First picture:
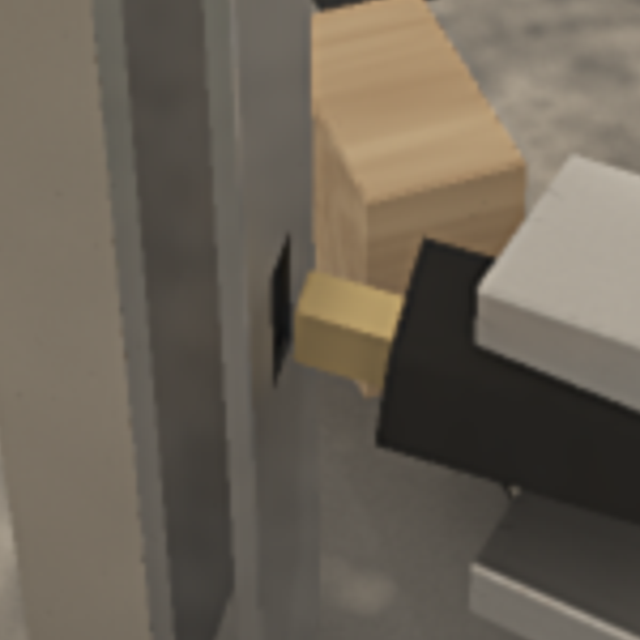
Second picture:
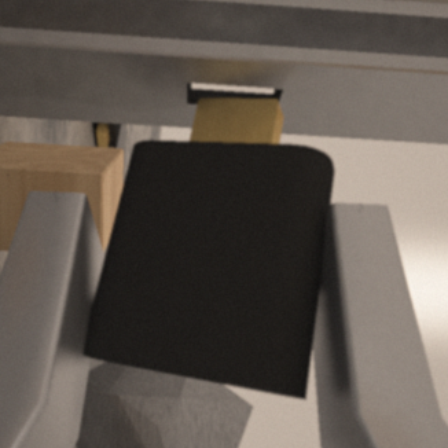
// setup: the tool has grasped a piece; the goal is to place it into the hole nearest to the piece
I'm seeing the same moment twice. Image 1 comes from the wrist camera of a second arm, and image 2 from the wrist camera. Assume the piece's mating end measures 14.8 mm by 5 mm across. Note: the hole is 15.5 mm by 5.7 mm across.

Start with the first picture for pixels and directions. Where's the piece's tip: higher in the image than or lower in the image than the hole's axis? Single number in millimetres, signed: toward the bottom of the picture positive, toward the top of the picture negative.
+0.2
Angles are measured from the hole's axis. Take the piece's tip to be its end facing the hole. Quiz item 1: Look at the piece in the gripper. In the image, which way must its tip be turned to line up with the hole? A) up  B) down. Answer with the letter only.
B
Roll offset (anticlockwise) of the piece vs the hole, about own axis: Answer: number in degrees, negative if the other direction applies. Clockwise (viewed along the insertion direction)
+21
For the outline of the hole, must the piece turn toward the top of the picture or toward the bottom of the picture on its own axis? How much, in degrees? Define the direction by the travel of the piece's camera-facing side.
21° up
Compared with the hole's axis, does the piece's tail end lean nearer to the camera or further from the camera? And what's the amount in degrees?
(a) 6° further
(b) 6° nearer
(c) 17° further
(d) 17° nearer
a
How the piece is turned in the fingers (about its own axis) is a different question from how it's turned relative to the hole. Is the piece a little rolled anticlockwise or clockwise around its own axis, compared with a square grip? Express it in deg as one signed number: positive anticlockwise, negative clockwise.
+19
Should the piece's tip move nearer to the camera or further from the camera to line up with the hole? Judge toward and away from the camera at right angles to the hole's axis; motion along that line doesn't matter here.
further
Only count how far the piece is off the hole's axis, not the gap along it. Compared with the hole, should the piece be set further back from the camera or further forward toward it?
Further back
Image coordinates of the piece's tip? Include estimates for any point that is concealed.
[300, 316]
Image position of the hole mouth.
[281, 310]
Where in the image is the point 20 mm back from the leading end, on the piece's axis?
[478, 368]
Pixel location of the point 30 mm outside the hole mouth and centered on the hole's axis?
[550, 362]
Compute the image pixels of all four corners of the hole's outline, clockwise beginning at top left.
[287, 242], [290, 340], [276, 377], [272, 278]
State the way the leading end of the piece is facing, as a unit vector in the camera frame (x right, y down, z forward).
[-0.95, -0.26, 0.14]
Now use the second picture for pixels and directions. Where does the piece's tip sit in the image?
[241, 105]
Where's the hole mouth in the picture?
[233, 96]
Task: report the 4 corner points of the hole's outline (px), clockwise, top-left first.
[191, 85], [278, 91], [272, 107], [191, 102]
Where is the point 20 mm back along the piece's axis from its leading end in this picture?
[221, 209]
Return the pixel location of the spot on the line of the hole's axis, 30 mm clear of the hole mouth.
[227, 256]
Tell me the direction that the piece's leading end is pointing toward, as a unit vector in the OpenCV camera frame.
[0.19, -0.93, 0.31]
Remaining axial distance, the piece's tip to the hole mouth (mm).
2.6 mm
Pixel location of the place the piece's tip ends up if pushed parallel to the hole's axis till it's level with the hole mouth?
[241, 92]
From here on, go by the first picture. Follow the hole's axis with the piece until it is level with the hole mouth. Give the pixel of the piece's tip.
[277, 311]
